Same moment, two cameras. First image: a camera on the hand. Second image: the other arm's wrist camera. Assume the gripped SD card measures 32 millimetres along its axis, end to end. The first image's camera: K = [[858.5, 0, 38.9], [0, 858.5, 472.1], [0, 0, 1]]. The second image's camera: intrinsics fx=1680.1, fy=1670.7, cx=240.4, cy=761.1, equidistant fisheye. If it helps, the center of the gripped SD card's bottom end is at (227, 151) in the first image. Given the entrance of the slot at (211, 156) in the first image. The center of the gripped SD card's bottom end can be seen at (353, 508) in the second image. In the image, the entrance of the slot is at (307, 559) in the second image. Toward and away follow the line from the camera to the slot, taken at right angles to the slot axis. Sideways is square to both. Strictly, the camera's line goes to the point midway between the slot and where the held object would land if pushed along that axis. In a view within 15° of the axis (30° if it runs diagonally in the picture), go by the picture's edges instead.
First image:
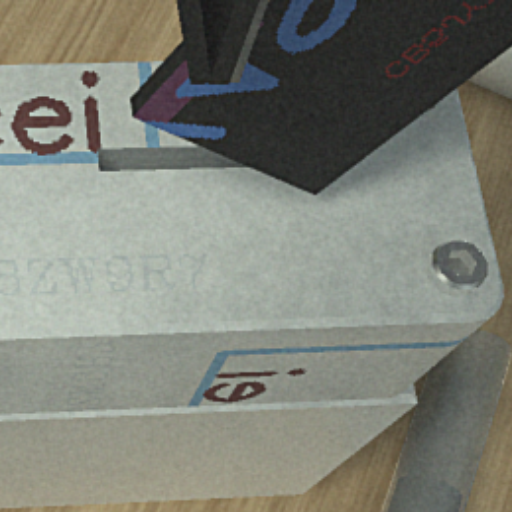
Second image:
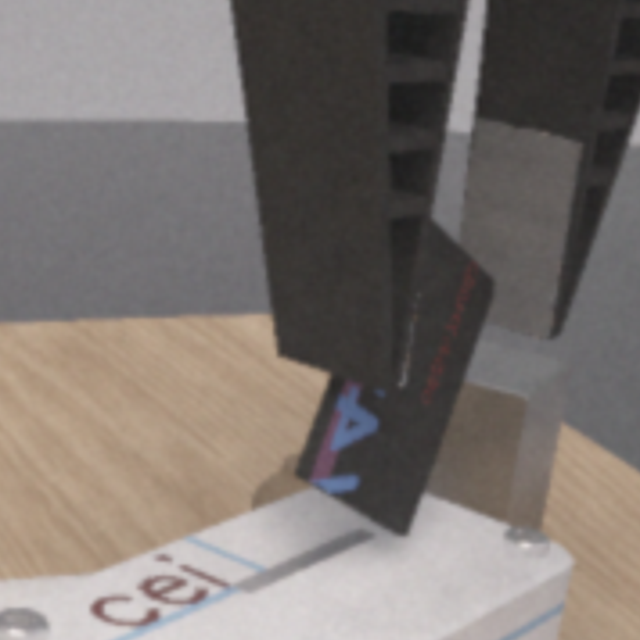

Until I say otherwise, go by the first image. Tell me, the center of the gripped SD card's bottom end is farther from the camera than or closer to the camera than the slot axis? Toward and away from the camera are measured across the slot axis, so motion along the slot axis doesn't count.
Closer
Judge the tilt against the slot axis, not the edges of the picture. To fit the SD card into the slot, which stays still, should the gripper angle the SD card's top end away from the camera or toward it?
Angle the top end 18 degrees toward the camera.
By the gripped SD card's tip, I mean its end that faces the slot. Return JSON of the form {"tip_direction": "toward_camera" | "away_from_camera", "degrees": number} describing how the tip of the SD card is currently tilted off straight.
{"tip_direction": "toward_camera", "degrees": 18}
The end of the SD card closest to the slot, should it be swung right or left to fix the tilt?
It should be swung right.
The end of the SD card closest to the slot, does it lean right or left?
It leans left.
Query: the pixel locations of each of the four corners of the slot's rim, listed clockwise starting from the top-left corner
(97, 148), (322, 142), (326, 165), (99, 171)
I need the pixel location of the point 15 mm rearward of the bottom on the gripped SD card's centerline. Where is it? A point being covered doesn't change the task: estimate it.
(353, 38)
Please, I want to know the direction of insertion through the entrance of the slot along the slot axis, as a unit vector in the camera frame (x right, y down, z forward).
[-0.03, 0.28, 0.96]
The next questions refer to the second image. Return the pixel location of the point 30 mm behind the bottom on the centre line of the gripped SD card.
(444, 257)
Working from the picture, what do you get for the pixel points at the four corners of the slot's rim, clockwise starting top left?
(228, 585), (359, 528), (379, 535), (249, 594)
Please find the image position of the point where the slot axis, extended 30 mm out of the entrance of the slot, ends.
(341, 303)
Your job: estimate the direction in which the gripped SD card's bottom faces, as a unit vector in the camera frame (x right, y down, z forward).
[-0.34, 0.94, 0.05]
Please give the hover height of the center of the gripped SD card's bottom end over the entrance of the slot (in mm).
8.4 mm
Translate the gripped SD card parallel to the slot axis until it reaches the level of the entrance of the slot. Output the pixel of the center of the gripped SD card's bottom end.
(343, 578)
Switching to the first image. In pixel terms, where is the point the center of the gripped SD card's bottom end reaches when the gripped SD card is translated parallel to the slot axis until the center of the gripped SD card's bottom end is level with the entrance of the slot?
(208, 202)
